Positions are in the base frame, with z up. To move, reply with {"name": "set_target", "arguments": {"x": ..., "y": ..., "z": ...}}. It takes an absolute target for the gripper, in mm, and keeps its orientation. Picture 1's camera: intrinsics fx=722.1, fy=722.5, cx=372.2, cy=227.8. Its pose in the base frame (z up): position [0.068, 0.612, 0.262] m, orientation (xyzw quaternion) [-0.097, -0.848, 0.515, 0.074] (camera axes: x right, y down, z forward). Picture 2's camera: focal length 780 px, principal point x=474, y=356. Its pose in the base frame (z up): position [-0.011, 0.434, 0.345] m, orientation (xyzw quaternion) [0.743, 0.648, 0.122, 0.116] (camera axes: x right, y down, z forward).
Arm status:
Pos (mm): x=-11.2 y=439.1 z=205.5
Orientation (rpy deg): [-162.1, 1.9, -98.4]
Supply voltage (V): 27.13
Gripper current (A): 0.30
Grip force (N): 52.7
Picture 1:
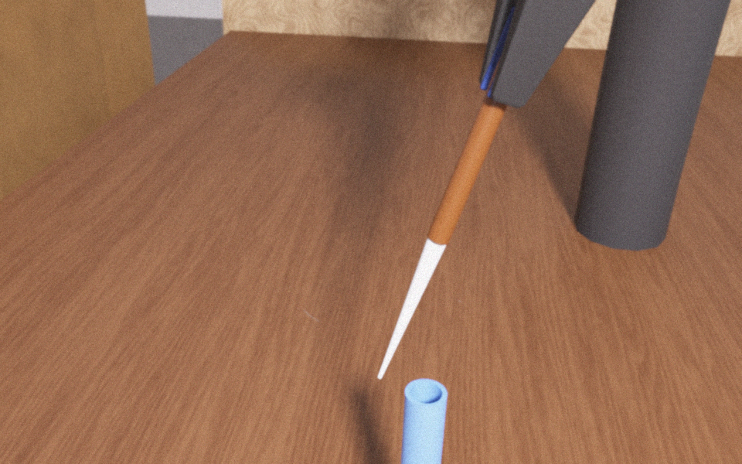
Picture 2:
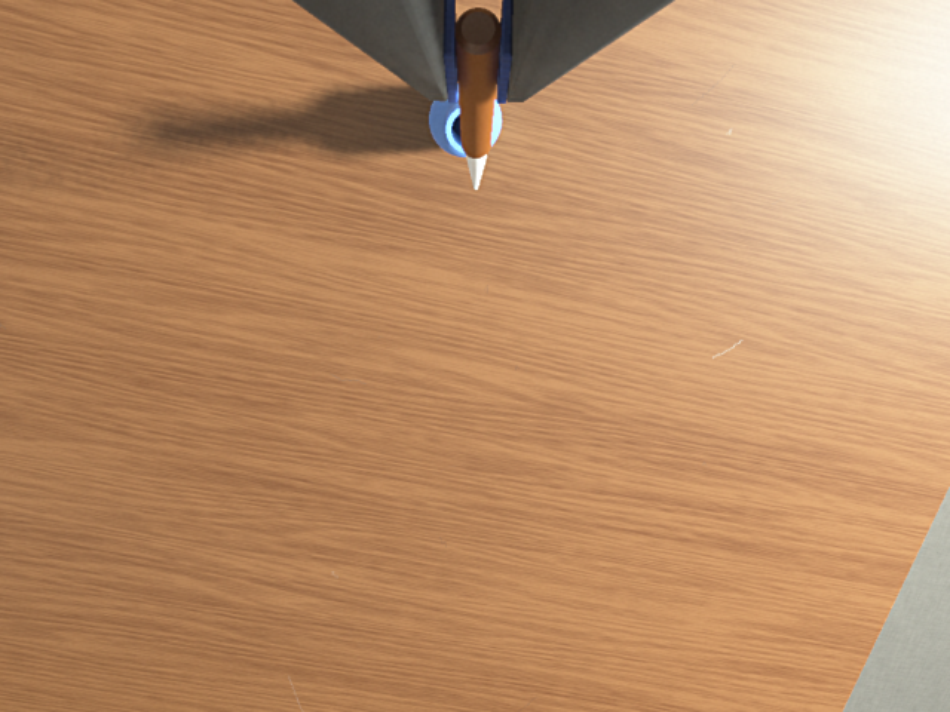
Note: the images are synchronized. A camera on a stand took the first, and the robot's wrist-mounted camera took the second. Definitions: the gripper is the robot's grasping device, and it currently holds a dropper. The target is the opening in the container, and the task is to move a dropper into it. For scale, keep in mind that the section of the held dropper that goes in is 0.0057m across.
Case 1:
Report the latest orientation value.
[-162.1, 1.9, -98.4]
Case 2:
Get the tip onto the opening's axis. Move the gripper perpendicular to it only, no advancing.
{"name": "set_target", "arguments": {"x": -26.9, "y": 439.6, "z": 205.5}}
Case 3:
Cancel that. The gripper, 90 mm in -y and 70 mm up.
{"name": "set_target", "arguments": {"x": -11.2, "y": 349.1, "z": 275.5}}
